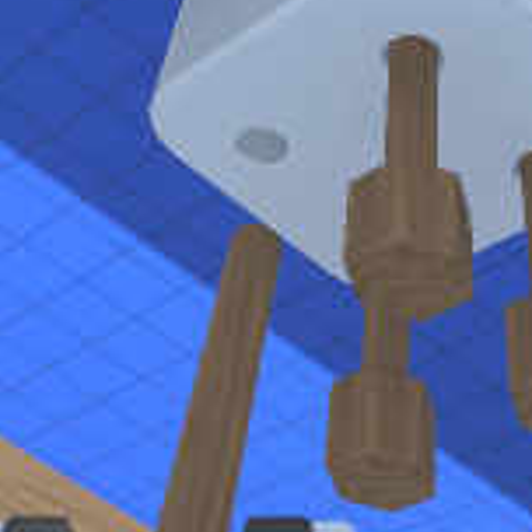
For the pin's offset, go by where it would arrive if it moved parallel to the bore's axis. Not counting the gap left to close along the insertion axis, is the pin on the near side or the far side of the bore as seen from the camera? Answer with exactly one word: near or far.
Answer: near
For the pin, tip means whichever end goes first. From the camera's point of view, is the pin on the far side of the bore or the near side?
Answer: The near side
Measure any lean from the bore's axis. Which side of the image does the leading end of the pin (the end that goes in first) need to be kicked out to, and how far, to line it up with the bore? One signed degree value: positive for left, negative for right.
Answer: 2°
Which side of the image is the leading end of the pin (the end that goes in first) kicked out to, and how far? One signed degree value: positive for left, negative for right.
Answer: -2°
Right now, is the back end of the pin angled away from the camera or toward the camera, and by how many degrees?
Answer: Toward the camera, 16 degrees
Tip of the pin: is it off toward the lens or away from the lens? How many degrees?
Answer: Away from the lens, 16°
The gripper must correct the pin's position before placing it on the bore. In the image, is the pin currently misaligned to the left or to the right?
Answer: To the right
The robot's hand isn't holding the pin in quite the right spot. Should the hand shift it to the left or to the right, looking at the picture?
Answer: It should shift it to the left.
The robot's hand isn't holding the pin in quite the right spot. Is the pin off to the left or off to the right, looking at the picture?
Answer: It's off to the right.
